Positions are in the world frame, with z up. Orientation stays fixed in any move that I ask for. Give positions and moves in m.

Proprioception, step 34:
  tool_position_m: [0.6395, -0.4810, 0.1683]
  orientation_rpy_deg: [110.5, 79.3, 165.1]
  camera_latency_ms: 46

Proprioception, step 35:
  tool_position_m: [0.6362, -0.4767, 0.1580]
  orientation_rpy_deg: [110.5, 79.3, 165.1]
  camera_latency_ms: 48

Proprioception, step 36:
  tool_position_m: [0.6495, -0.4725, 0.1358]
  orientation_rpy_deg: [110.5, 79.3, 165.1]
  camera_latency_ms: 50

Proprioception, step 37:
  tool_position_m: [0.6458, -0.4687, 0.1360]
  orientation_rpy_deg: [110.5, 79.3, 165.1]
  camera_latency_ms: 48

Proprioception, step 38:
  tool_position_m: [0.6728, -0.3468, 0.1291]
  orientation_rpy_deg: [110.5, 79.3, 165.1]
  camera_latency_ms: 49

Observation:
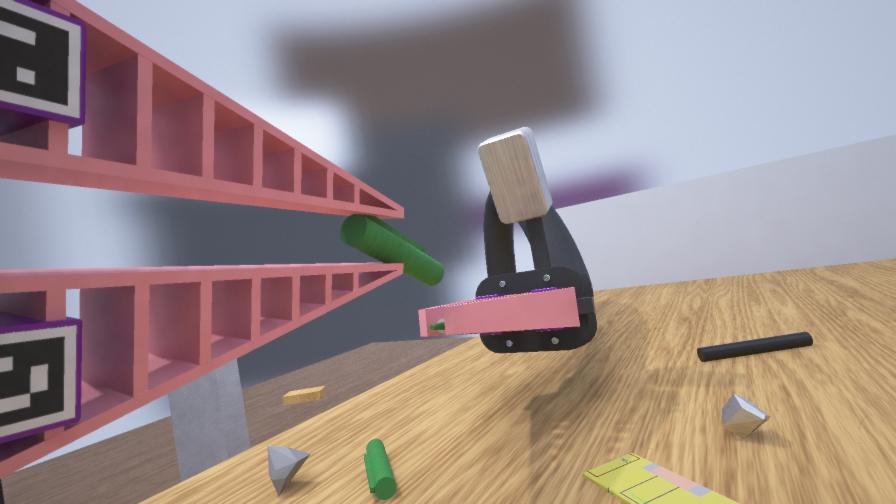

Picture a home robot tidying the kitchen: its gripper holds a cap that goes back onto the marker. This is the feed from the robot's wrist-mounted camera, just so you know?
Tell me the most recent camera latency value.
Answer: 49 ms
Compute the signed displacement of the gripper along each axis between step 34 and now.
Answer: [0.0333, 0.1342, -0.0392]
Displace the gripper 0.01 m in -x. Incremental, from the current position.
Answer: [-0.0100, 0.0000, 0.0000]
